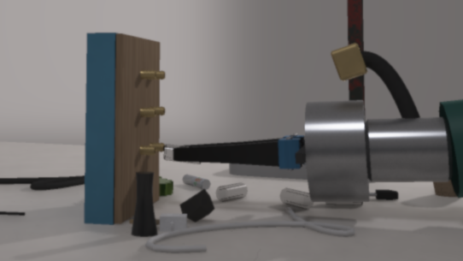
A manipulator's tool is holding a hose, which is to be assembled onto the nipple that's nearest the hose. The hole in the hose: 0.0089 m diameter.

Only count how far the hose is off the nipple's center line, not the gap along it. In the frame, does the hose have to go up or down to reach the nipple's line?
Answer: It has to go up in the frame.
